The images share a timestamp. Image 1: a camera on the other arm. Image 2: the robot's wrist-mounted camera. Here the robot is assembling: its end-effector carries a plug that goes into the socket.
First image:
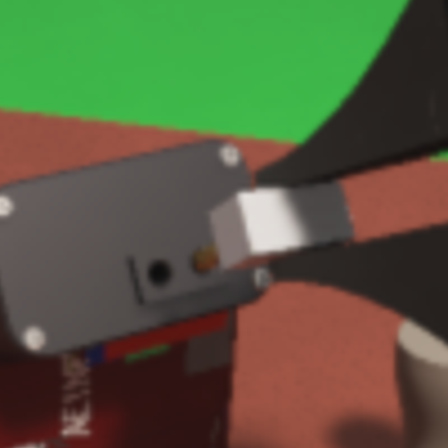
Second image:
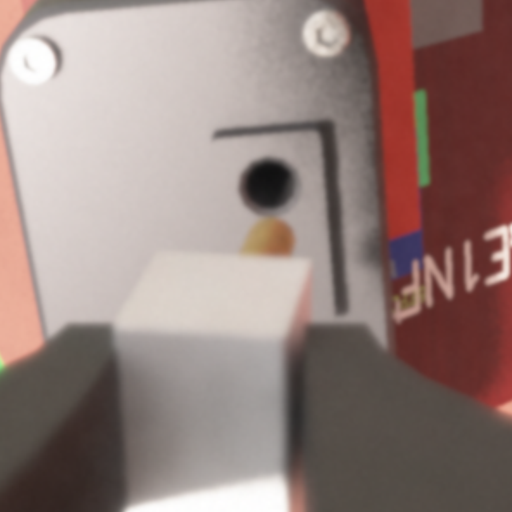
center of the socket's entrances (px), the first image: (182, 268)
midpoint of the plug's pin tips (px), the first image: (226, 257)
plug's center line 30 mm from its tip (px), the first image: (287, 222)
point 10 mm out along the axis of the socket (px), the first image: (200, 263)
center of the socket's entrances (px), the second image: (275, 237)
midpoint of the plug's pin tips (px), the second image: (272, 295)
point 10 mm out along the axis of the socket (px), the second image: (274, 271)
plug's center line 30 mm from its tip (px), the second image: (215, 444)
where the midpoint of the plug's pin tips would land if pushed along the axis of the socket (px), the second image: (274, 223)
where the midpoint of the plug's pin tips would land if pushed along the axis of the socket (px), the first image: (188, 267)
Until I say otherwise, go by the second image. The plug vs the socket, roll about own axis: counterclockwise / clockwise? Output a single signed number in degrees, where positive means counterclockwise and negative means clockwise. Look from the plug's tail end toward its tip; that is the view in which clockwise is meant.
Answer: -5
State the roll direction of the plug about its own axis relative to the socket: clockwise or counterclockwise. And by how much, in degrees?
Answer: clockwise, 5°
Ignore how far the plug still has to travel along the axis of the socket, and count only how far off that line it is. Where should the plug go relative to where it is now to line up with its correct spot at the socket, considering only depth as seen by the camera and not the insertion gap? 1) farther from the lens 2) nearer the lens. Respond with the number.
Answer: 1
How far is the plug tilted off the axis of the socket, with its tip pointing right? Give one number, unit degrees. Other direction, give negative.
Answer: 8
